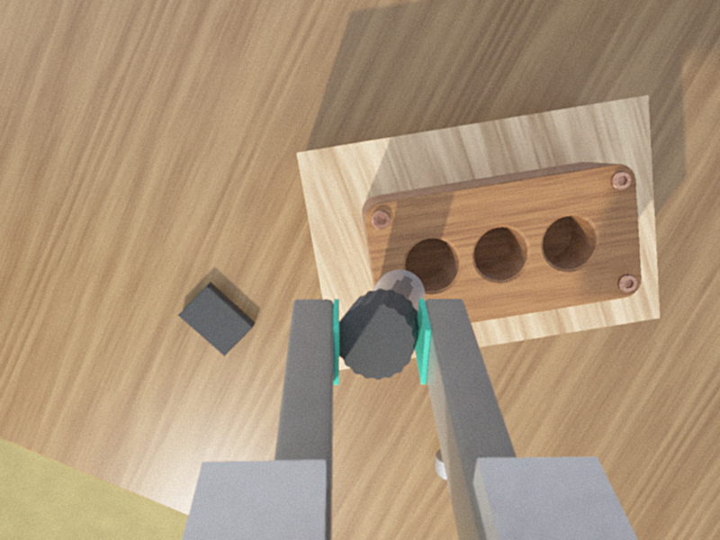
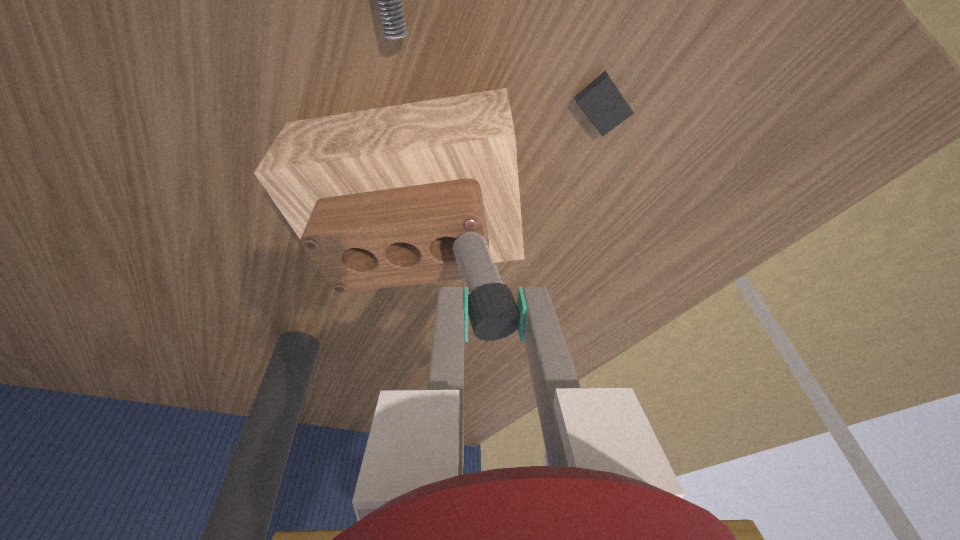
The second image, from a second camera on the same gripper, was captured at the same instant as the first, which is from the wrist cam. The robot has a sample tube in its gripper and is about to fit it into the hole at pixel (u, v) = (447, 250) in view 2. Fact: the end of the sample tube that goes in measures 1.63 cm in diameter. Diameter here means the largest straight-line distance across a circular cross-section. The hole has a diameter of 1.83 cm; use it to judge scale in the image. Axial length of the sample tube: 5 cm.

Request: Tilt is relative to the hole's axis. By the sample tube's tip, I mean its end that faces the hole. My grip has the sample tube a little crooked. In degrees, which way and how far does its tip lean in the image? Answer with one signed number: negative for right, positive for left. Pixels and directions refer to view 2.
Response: 13°

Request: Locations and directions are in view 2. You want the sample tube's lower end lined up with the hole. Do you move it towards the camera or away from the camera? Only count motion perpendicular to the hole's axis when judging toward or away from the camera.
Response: Away

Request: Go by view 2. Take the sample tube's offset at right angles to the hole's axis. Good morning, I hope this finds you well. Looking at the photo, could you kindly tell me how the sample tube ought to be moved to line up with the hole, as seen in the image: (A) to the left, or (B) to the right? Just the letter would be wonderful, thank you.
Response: A

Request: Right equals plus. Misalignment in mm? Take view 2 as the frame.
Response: 10.7 mm

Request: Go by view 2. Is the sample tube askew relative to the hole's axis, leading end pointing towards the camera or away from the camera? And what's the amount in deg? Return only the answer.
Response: Away, 1°

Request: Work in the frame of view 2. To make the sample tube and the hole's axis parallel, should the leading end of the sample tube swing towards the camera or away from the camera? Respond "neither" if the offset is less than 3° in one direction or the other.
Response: neither

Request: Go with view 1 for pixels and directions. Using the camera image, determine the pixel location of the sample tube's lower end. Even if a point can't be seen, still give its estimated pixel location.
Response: (400, 292)

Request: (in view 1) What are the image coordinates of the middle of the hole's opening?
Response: (432, 265)

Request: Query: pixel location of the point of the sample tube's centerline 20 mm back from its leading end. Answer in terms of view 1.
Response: (391, 309)

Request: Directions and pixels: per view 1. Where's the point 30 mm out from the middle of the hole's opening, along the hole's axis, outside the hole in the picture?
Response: (448, 286)

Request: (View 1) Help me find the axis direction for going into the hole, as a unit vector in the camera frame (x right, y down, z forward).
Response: [-0.03, -0.21, 0.98]

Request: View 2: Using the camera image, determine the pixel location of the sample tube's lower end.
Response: (468, 243)

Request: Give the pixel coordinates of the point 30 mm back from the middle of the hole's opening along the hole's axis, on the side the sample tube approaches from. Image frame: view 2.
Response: (445, 297)

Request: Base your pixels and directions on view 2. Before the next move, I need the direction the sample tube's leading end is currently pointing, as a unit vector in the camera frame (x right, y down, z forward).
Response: [-0.26, -0.72, 0.65]

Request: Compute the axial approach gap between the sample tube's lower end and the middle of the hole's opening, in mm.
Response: 3.4 mm

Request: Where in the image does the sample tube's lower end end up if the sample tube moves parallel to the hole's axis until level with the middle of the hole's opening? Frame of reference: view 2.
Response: (468, 238)

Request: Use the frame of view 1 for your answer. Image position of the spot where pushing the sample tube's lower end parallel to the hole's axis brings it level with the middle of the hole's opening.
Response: (399, 290)

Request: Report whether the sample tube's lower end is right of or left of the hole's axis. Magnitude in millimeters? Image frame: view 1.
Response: Left, 11.0 mm

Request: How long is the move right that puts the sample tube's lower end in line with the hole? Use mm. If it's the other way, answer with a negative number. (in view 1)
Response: +11.0

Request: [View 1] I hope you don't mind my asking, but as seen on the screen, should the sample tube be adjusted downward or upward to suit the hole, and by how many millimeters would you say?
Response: Upward, 8.5 mm

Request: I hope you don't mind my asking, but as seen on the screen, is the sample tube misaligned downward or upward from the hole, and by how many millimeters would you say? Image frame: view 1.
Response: Downward, 8.5 mm
